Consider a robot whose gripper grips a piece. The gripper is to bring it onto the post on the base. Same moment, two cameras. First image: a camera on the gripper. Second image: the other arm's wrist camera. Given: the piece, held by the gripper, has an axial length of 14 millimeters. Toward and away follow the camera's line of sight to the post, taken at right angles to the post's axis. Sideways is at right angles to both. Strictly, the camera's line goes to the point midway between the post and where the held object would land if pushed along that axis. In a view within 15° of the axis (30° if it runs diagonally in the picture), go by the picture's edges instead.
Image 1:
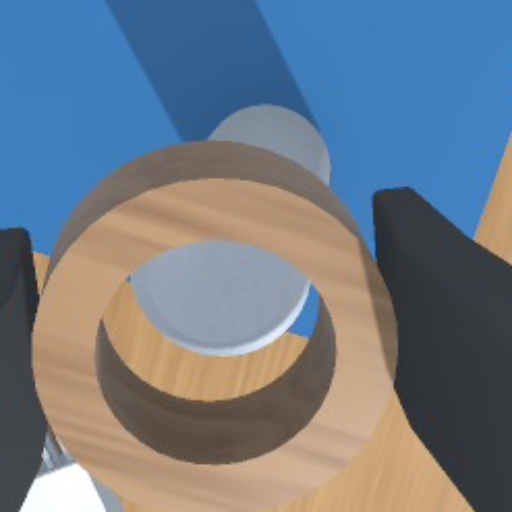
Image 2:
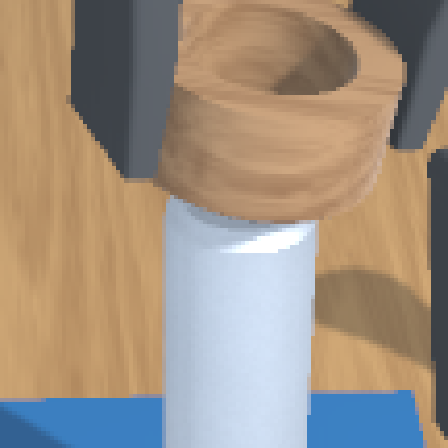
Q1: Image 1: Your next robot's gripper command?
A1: Swing the piece's rear end 10° left, pivoting on its leading end. Then slide it straight on.
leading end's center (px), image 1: [210, 301]
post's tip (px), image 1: [217, 273]
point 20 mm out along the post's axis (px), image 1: [191, 329]
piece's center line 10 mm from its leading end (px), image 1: [214, 340]
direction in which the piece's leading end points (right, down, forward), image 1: [-0.06, -0.34, 0.94]
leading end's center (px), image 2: [246, 148]
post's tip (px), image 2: [241, 198]
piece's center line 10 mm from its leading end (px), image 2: [264, 75]
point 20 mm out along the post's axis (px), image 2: [245, 48]
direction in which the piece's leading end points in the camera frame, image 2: [-0.12, 0.79, 0.61]
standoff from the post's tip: 7.3 mm
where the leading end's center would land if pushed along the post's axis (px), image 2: [245, 201]
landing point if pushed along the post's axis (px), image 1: [218, 282]

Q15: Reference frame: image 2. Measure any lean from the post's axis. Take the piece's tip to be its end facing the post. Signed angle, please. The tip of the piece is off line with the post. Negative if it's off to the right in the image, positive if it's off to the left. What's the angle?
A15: 10°

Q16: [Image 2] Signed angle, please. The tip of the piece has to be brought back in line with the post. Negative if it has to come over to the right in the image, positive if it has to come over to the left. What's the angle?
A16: -10°
